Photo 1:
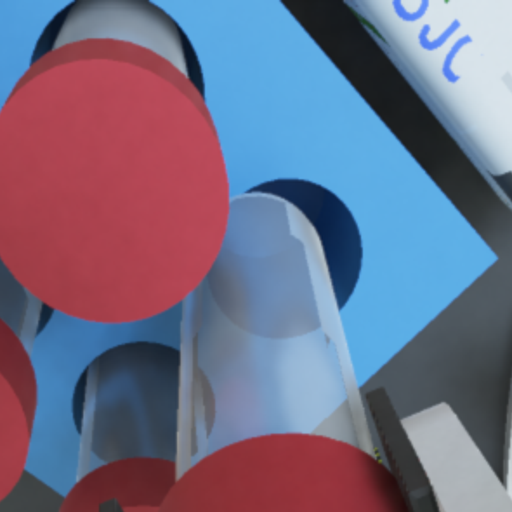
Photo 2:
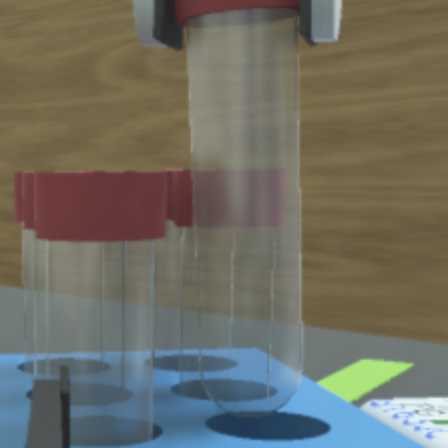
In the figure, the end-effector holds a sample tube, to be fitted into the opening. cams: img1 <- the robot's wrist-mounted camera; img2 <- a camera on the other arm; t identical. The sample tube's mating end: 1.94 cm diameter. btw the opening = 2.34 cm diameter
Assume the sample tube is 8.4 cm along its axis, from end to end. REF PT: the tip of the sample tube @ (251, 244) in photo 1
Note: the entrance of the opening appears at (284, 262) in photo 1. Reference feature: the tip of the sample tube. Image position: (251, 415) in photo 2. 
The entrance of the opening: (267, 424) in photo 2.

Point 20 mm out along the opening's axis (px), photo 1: (301, 314)
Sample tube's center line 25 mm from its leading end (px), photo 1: (259, 317)
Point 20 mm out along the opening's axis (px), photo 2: (271, 319)
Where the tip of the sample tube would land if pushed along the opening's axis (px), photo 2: (251, 418)
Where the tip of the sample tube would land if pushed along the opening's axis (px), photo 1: (251, 243)
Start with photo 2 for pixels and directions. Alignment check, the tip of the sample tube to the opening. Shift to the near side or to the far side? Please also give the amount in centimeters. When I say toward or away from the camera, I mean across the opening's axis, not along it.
0.49 cm to the near side
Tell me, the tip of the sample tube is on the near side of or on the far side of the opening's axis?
Far side
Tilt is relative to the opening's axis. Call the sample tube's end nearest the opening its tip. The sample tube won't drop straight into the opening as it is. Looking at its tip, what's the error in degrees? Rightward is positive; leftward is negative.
+3°
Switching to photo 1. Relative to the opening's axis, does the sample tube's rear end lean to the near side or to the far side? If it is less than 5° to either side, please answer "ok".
ok
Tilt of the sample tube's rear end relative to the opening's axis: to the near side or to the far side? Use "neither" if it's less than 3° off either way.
neither
